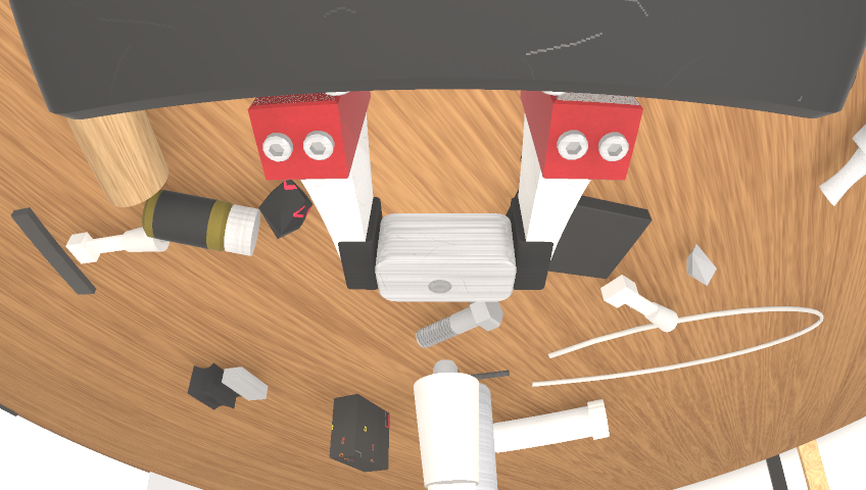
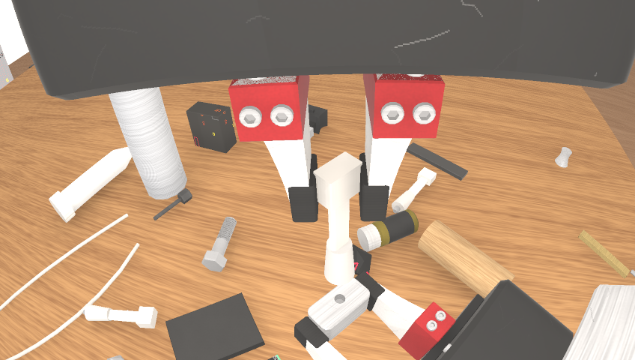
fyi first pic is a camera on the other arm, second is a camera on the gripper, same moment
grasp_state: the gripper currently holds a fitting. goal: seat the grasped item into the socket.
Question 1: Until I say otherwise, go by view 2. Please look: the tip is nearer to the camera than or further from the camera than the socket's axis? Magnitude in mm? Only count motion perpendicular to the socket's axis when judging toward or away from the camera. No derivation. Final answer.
nearer, 1 mm

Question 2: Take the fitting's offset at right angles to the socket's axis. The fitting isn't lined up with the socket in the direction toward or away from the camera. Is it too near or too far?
Too near

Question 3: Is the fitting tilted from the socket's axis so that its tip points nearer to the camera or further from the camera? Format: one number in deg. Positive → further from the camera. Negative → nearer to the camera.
2

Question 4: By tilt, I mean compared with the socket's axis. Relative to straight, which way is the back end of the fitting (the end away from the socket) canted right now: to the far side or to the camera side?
Camera side

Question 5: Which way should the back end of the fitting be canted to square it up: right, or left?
It should be canted right.
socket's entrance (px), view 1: x=439, y=286
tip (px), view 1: x=445, y=363
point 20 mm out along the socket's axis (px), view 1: x=439, y=357
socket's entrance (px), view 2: x=339, y=298
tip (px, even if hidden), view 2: x=339, y=278
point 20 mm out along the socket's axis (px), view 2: x=341, y=278
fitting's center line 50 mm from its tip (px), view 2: x=338, y=208
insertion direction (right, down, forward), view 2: [0.00, 0.76, 0.65]
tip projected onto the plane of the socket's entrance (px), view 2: x=337, y=300
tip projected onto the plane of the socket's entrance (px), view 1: x=445, y=287

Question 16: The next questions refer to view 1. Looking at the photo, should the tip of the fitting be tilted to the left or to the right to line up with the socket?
To the right.
